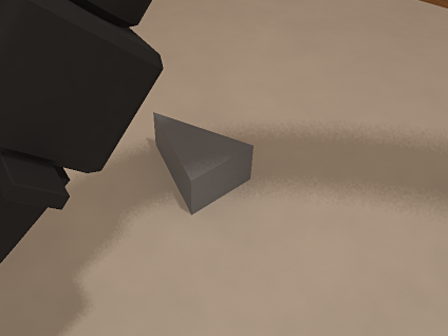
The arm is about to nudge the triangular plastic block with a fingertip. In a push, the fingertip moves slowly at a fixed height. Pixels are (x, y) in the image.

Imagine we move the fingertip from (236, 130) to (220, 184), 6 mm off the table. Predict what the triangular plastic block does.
It slides, and turns clockwise by about 40° (seen from above).
